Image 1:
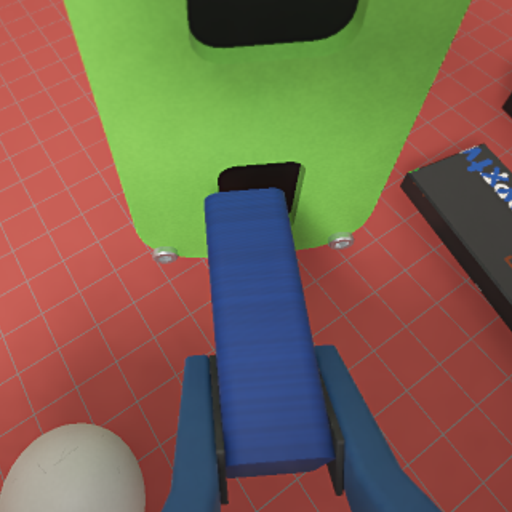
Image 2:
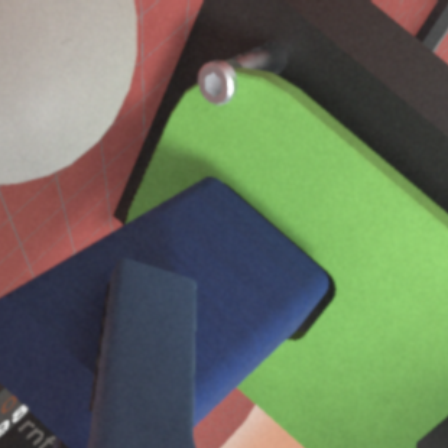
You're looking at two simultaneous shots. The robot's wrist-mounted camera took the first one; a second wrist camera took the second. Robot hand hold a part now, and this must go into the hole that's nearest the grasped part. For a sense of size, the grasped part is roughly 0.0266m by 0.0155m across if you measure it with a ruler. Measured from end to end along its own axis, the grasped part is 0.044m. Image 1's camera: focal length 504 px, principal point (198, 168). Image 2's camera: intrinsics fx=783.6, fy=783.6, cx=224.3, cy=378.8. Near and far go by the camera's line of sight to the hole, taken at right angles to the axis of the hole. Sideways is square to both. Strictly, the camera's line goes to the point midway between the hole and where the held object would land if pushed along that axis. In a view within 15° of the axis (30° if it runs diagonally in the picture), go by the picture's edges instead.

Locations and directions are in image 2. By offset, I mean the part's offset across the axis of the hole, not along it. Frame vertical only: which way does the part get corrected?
Toward the bottom
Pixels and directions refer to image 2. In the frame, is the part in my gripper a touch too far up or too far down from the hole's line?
up
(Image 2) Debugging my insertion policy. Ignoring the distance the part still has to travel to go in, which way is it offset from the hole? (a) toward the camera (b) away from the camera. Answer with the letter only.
a
